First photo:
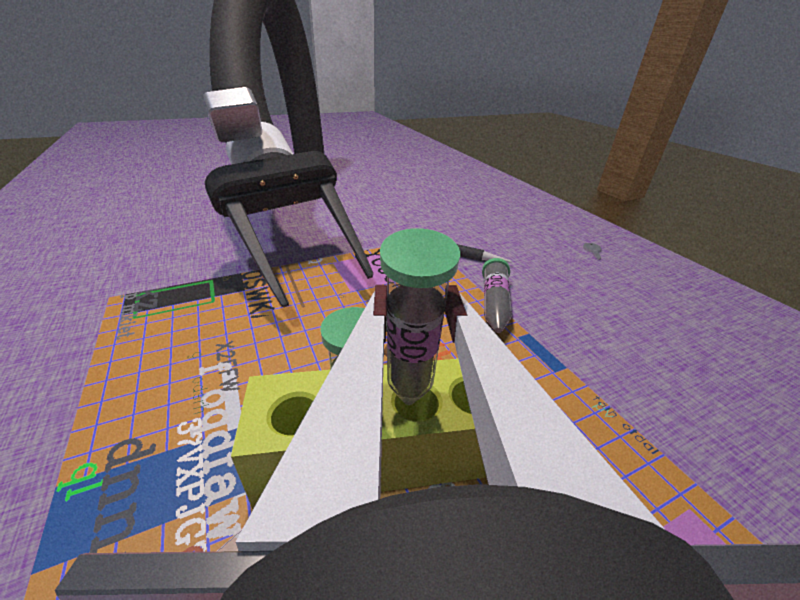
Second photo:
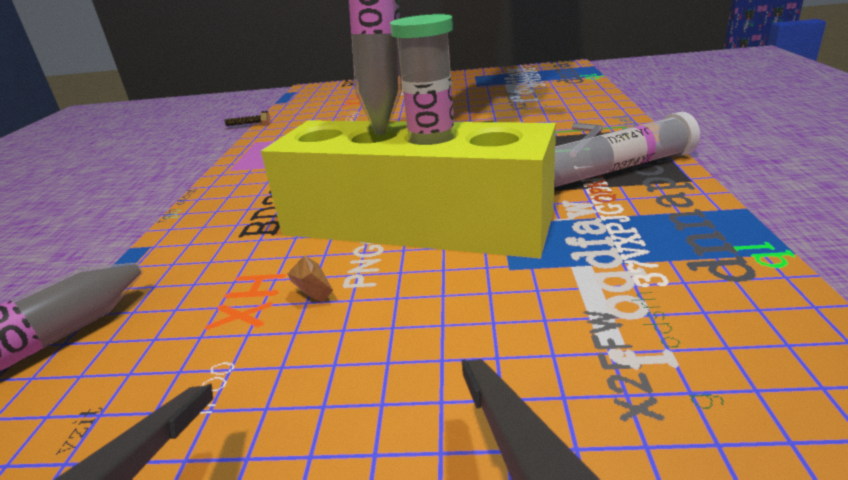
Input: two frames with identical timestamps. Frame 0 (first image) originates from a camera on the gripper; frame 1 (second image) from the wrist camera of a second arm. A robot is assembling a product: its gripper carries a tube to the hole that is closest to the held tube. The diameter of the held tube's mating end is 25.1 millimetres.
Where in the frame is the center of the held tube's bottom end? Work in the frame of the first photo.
(408, 399)

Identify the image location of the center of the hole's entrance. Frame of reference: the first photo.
(416, 400)

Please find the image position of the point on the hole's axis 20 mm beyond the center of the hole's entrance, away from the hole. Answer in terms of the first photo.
(419, 376)

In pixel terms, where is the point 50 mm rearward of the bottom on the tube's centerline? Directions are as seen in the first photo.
(413, 344)

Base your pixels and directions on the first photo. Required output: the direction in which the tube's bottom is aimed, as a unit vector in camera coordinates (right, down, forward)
[-0.02, 0.72, 0.69]

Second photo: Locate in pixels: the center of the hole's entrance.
(373, 134)

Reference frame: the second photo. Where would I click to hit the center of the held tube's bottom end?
(380, 133)

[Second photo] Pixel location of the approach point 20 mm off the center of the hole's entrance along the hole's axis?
(368, 98)

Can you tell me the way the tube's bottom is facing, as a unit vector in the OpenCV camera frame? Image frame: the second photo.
[0.02, 0.92, 0.39]

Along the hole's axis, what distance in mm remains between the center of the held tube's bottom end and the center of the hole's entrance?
1 mm

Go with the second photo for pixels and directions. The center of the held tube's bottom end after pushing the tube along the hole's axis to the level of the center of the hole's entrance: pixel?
(381, 134)

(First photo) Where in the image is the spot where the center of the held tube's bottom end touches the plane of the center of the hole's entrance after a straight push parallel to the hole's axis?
(408, 400)

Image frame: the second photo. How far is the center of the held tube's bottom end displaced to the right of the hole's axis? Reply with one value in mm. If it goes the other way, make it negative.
+4

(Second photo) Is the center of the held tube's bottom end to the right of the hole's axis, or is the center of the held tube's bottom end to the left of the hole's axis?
right

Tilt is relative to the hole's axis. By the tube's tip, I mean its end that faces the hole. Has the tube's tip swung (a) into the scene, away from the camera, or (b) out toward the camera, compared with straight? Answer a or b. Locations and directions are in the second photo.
b

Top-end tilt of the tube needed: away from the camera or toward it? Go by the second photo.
The top end needs tilting 6° toward the camera.

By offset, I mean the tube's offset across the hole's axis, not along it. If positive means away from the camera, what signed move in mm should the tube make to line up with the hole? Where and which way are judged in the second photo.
+2 mm

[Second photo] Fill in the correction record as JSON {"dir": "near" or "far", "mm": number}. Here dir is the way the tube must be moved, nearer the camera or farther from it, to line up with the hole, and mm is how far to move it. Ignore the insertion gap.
{"dir": "far", "mm": 2}

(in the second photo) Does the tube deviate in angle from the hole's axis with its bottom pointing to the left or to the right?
left

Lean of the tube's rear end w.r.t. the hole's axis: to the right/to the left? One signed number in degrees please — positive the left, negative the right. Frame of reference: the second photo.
-5
